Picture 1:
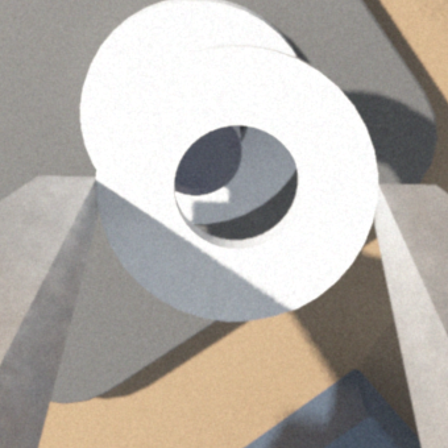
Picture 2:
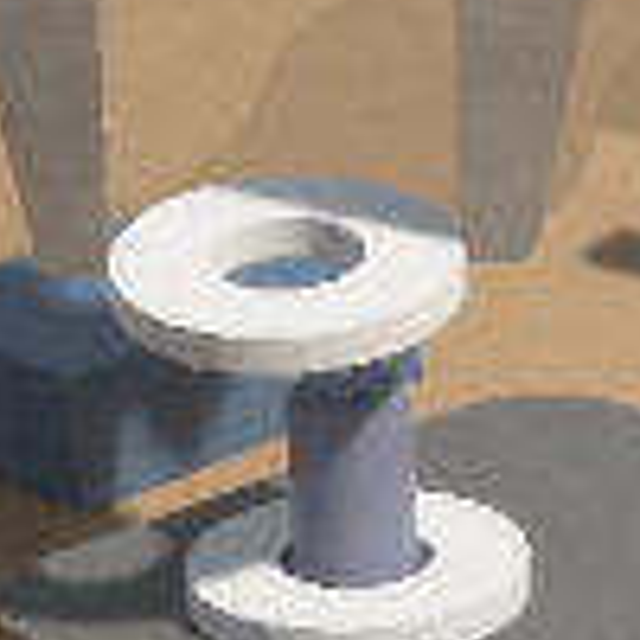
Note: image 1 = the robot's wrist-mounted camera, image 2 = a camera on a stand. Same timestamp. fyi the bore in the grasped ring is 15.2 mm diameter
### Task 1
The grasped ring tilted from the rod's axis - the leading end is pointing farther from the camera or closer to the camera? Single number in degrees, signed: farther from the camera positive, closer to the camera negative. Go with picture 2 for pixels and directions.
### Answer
6
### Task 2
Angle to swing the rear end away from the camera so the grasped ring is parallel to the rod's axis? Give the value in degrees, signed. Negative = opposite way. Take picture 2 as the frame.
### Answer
6
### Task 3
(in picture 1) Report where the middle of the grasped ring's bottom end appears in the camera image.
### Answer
[236, 180]
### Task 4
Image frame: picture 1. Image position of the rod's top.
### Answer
[195, 156]
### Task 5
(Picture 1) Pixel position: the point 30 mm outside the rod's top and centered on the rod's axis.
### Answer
[193, 244]
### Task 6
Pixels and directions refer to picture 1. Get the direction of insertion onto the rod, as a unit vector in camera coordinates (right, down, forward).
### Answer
[-0.02, -0.32, 0.95]
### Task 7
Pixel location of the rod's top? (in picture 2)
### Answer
[346, 375]
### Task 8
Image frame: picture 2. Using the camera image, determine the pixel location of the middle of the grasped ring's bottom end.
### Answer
[288, 292]
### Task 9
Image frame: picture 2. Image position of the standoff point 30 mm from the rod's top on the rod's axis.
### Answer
[329, 73]
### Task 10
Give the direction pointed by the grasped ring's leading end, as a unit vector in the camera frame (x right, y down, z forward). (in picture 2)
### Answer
[0.04, 0.83, 0.56]
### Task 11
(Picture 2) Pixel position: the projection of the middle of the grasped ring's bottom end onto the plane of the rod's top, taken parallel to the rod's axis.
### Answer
[293, 377]
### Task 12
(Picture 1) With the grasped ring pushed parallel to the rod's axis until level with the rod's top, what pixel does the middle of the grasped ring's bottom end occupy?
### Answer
[234, 158]
